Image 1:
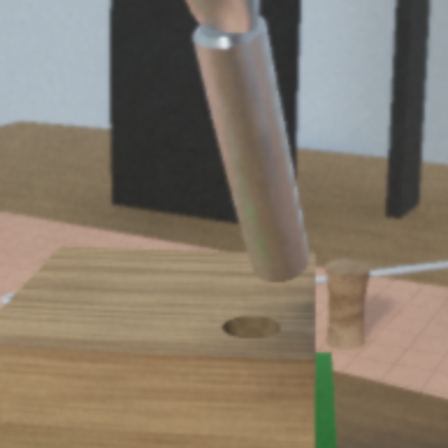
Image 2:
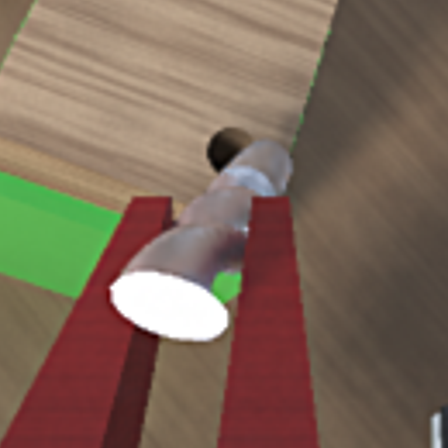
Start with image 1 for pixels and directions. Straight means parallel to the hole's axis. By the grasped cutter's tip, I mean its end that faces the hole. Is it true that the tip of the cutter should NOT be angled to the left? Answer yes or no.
no
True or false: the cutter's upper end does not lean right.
true
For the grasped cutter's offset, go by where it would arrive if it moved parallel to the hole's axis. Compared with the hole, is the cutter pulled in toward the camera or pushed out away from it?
Pulled in
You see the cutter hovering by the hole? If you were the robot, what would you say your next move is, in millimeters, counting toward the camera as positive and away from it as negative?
-4.0 mm
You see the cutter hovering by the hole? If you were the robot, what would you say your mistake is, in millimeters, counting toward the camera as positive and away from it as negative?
+4.0 mm
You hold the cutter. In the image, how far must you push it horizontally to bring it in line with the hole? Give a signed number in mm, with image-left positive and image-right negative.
+4.4 mm
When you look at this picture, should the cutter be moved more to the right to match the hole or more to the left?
left
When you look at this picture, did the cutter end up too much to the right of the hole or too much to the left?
right
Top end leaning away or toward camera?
toward
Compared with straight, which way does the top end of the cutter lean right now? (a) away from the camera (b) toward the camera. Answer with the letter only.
b
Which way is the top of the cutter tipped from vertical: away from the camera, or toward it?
toward
